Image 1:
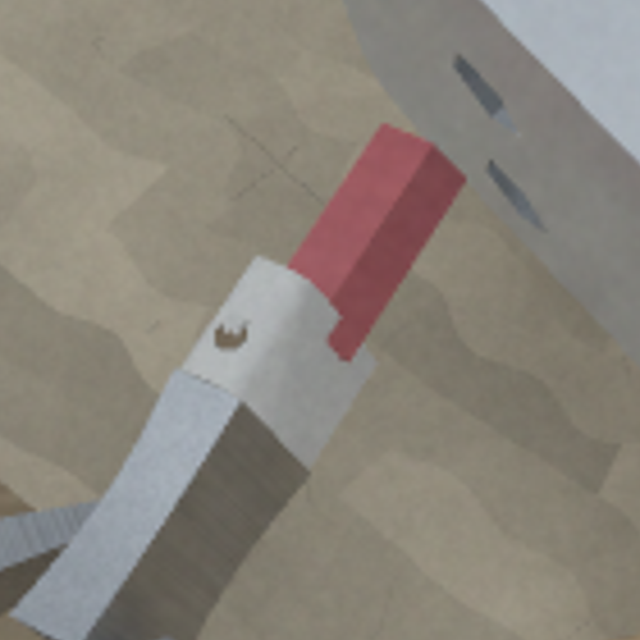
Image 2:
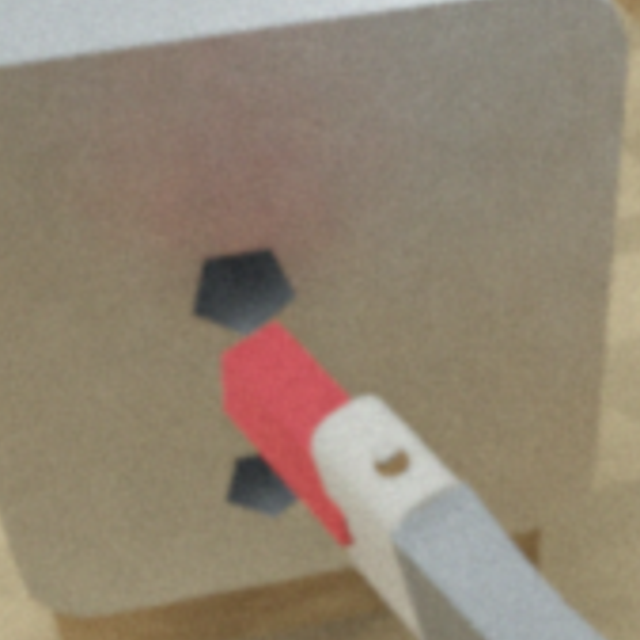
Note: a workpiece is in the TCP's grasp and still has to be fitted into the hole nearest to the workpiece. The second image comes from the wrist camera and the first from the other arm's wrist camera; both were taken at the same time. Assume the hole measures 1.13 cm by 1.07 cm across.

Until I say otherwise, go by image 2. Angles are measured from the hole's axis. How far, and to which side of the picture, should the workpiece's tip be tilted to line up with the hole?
20° to the right

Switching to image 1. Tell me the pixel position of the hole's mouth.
(483, 92)

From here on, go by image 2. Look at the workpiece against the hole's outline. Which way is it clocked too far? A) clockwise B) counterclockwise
B

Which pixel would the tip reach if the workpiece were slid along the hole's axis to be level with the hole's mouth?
(244, 313)

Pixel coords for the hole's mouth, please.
(242, 291)

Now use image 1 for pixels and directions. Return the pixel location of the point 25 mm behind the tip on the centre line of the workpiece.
(294, 347)

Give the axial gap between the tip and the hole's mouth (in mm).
9 mm

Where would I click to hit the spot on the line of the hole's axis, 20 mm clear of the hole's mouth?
(334, 208)

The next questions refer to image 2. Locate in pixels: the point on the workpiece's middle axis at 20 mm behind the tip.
(364, 482)

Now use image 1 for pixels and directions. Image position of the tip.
(422, 153)

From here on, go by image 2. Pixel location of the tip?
(259, 367)

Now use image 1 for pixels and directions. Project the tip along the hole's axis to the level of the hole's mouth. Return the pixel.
(486, 103)

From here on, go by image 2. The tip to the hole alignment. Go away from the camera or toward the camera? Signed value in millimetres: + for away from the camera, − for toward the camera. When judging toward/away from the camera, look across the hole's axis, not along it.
-3

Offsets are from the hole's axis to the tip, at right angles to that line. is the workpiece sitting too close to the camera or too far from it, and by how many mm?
too far from the camera, 3 mm

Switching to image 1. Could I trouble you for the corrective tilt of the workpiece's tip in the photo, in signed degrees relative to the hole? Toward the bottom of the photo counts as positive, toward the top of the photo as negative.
+18°
